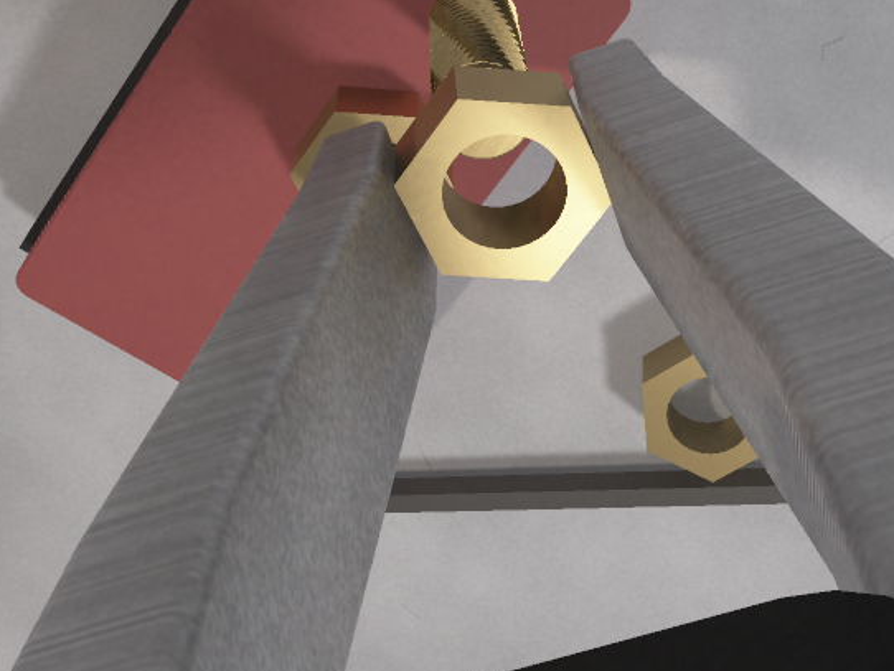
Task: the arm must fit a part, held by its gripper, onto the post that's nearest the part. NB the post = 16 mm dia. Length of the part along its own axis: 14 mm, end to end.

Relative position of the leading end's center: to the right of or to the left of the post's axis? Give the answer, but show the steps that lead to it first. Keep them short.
Leading end at x=497, y=153, post at x=483, y=113
Gap along the axis ≈ 11.1 mm
Pushed straight on, it lands at x=493, y=125
Its miss has a component of 9.0 px right
Scale that way ≈ 6.69 px/mm
Offset = 9.0 / 6.69 = 1.3 mm
=> right

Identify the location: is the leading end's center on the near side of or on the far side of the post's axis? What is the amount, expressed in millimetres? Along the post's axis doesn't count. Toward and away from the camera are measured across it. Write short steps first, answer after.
Leading end at x=497, y=153, post at x=483, y=113
Gap along the axis ≈ 11.1 mm
Pushed straight on, it lands at x=493, y=125
Its miss has a component of 13.1 px to the far side
Scale that way ≈ 6.22 px/mm
Offset = 13.1 / 6.22 = 2.1 mm
=> far side, 2.1 mm

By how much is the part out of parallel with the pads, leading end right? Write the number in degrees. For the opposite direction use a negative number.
-2

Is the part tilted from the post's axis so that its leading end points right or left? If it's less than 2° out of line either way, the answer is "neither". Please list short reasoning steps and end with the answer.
Leading end at x=497, y=153
10 mm back along its center line: x=502, y=181
If it were straight, that would be at x=501, y=181
The difference has a component of 1.4 px right
At about 7.37 px/mm, that's 1.4 / 7.37 = 0.2 mm
Its back end leans asin(0.2 / 10) = 1° that way, so its leading end points left
=> neither
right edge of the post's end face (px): x=531, y=107
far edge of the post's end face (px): x=488, y=157
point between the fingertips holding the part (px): x=500, y=163
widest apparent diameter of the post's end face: 97 px
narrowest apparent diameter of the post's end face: 90 px
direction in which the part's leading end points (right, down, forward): [-0.03, -0.38, 0.93]
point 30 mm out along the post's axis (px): x=492, y=196
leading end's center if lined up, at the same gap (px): x=486, y=141
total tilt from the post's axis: 1°
